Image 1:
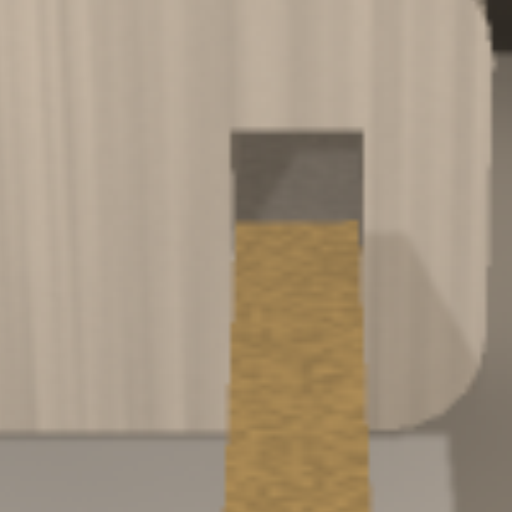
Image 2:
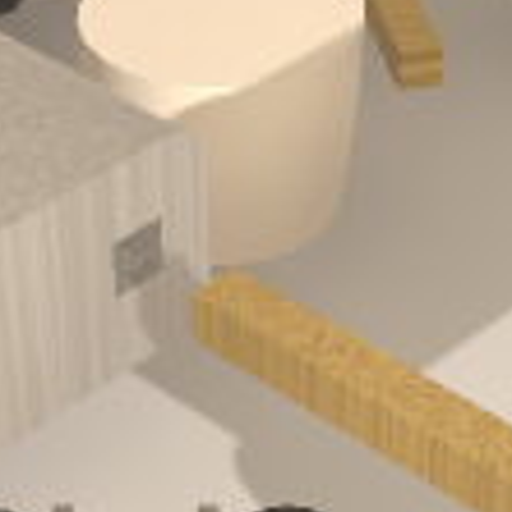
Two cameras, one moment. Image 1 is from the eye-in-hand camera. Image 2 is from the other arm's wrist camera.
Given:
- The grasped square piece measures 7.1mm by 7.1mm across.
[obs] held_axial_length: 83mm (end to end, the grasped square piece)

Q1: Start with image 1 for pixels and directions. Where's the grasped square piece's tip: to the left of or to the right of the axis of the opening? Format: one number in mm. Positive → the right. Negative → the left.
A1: 0
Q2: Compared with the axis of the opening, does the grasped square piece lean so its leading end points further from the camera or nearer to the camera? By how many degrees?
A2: 0.0 deg
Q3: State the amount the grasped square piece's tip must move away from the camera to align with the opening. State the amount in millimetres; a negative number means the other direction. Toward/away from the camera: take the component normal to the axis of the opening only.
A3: 0
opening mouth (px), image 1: [297, 192]
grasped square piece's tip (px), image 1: [297, 278]
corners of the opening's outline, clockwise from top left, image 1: [230, 130], [363, 129], [363, 253], [233, 254]
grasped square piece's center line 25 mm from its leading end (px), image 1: [297, 468]
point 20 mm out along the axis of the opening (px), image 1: [297, 323]
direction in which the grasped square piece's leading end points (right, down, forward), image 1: [0.00, -0.53, 0.85]
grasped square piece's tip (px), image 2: [213, 303]
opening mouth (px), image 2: [138, 257]
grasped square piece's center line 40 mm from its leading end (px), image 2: [475, 457]
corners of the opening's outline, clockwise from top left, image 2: [112, 245], [161, 216], [163, 269], [116, 298]
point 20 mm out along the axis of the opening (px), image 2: [256, 326]
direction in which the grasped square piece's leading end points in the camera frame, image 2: [-0.69, -0.47, 0.55]
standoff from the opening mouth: 13 mm
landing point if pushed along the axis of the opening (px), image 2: [138, 259]
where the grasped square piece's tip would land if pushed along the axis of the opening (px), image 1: [297, 196]
